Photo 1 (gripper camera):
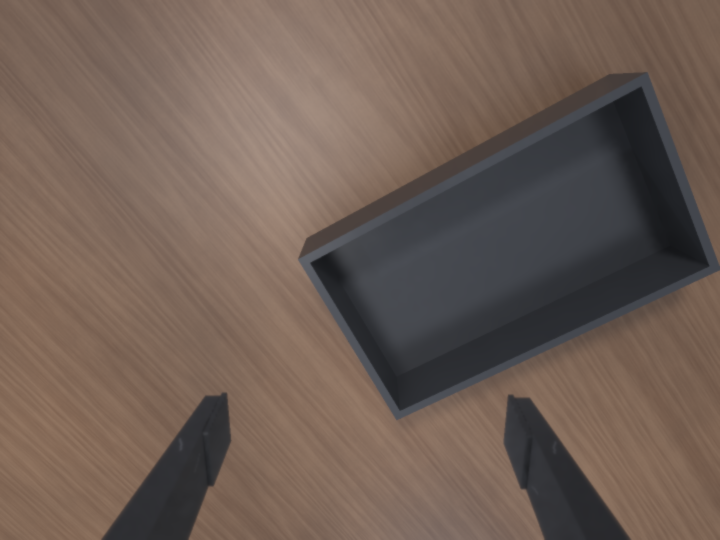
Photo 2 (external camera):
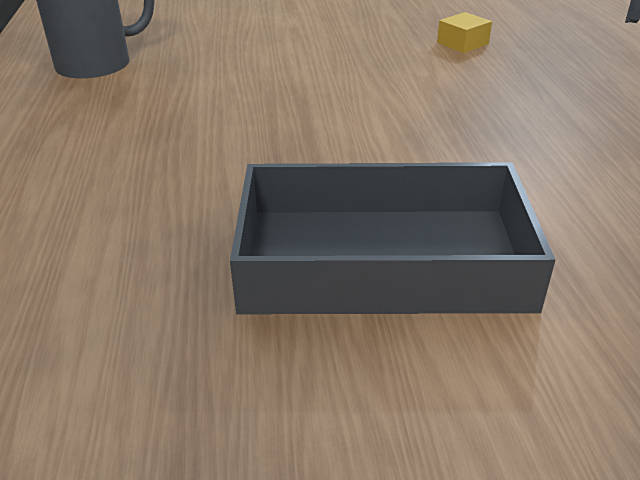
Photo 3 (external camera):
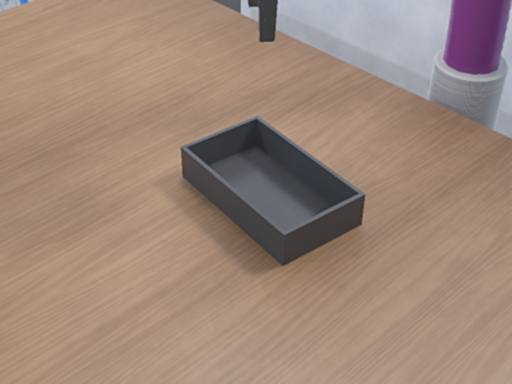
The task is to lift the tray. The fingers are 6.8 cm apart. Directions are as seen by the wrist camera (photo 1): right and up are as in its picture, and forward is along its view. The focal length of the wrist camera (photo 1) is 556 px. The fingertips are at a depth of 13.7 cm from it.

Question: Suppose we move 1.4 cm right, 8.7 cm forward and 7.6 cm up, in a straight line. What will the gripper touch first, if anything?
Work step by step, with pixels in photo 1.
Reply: Path of the gripper's tip: (366, 417) to (398, 171)
Height above the table: 16.0 cm to 5.3 cm
Nothing is in the way.
Answer: Nothing

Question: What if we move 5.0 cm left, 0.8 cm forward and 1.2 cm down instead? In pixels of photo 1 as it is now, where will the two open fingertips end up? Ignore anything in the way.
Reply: (47, 453) and (306, 455)

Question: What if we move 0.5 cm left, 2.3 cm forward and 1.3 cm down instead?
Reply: (231, 439) and (467, 441)
